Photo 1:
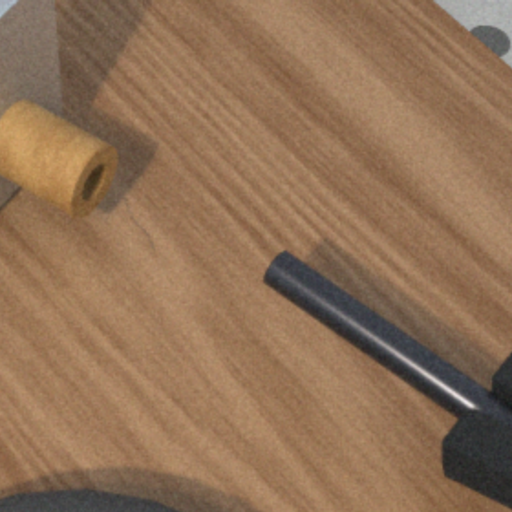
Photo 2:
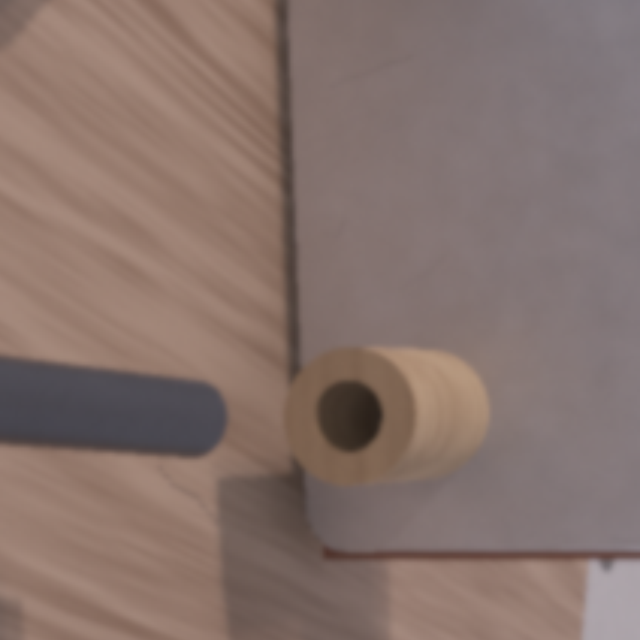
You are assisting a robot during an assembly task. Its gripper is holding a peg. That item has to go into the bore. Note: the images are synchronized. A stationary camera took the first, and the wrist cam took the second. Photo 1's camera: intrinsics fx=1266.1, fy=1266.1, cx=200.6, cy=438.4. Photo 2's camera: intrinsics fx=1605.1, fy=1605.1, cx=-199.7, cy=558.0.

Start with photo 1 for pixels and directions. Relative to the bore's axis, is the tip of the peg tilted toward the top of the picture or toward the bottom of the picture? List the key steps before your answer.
Tip at [274, 266]
50 mm back along its center line: [478, 408]
If it were straight, that would be at [491, 388]
The difference has a component of 24.4 px toward the bottom of the picture
At about 5.19 px/mm, that's 24.4 / 5.19 = 4.7 mm
Its tail end leans asin(4.7 / 50) = 5° that way, so its tip points toward the top of the picture
Answer: Up
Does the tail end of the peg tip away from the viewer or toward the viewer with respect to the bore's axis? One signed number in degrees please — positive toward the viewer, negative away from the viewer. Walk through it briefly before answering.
If it were straight, the peg would be seen about 76° from end-on
It's seen about 76° from end-on
Its tail end leans 76 - 76 = 0°
Answer: 0
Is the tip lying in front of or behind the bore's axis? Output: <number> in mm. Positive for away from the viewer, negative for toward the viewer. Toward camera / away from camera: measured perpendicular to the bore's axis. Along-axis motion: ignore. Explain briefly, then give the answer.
Photo 1: tip at [274, 266], bore at [94, 182]
Photo 2: tip at [195, 419], bore at [347, 416]
Let g be the gap along the axis, d the offset away from photo 1's camera, and s the offset downward in photo 1
s ≈ -3.1 mm
In photo 1 it looks 39.6 mm out along the axis: 0.92 g + 0.39 d = 39.6
In photo 2 it looks 0.0 mm across the axis (down is positive): 0.59 d - 0.81 s = 0.0
Solving: g = 44.8 mm, d = -4.3 mm
Answer: -4.3
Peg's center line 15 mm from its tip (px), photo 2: [104, 410]
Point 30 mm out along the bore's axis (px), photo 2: [223, 419]
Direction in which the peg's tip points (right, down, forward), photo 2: [0.74, 0.00, 0.67]
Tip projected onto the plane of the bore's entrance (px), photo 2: [389, 415]
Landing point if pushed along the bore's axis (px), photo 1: [94, 165]
